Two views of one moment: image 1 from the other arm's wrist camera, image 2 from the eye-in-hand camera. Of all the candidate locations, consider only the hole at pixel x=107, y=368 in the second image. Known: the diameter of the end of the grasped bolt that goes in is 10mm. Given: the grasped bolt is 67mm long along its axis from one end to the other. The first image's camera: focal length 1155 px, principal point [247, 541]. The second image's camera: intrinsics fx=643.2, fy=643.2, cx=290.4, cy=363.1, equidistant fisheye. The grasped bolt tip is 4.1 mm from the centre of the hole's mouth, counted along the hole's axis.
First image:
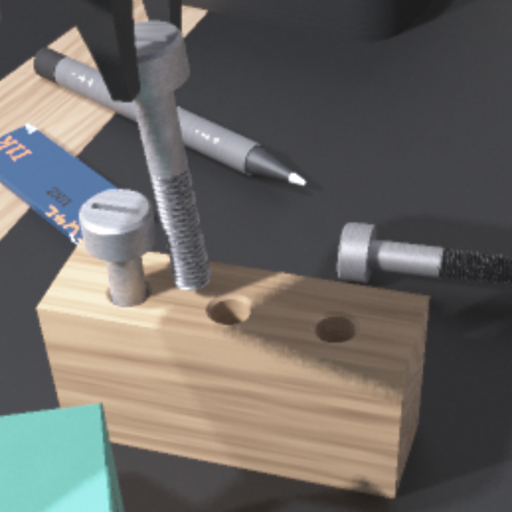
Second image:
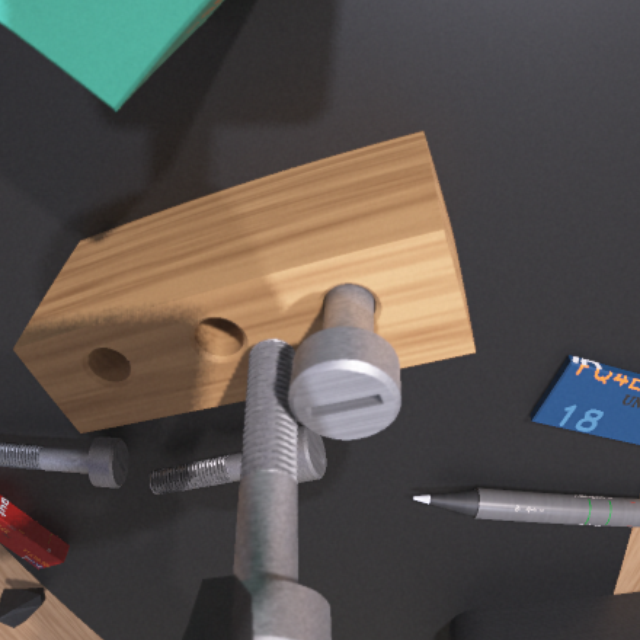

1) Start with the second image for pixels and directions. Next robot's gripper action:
Swing the grasped bolt's tail end 4° left and 4° away from the camera, pivoting on its tip. Shift the grasped bolt 33.4 mm left and 23.1 mm away from the camera. Then slide it straight in.
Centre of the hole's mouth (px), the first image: [335, 326]
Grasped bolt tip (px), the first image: [193, 280]
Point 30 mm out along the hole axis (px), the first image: [336, 230]
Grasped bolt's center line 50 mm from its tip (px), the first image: [155, 106]
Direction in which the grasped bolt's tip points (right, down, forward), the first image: [0.14, 0.65, 0.74]
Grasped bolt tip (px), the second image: [273, 356]
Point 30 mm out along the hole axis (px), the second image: [65, 469]
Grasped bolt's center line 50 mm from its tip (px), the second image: [265, 570]
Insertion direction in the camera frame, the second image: [0.10, -0.67, 0.73]
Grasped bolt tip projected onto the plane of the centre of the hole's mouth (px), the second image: [275, 343]
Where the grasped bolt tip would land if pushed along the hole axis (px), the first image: [194, 292]
